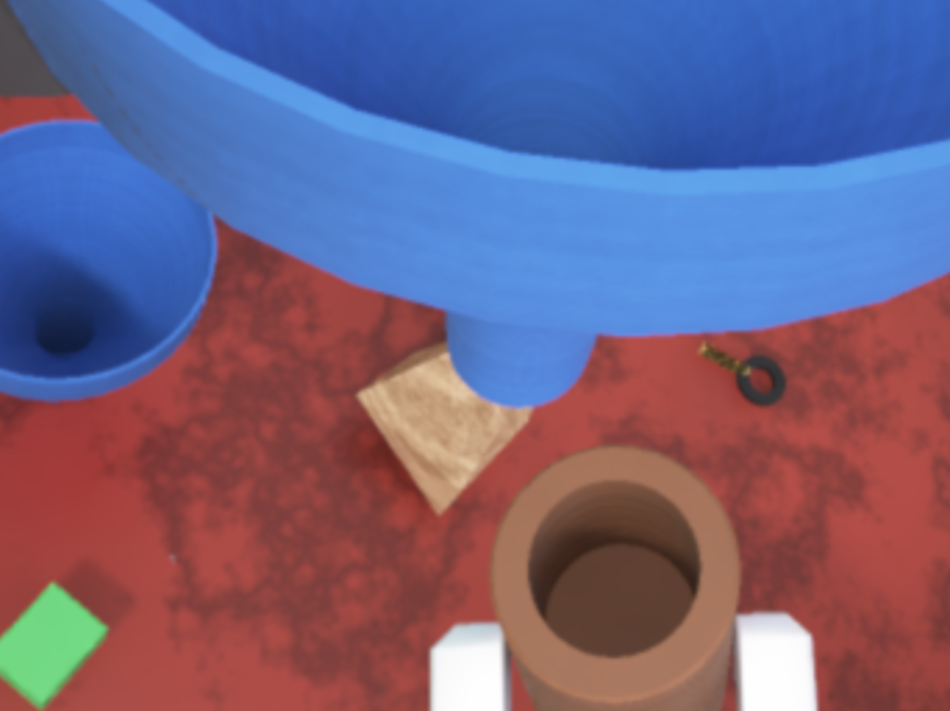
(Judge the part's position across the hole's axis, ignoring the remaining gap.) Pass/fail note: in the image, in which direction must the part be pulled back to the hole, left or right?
Right
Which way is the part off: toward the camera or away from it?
Away from the camera, 12.9 mm.
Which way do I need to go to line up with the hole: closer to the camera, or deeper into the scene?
Closer to the camera.
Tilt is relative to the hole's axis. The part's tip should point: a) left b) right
b
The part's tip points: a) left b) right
a
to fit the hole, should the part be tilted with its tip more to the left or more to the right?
right
